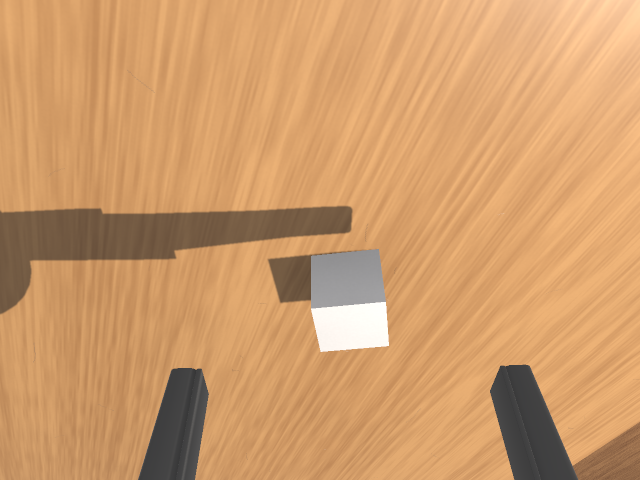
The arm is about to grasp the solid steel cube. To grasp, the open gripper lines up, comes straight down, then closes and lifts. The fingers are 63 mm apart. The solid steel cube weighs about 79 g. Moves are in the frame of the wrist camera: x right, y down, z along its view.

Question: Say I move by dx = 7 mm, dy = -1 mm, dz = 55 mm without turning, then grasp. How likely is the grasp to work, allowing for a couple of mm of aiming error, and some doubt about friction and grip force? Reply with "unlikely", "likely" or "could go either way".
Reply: likely
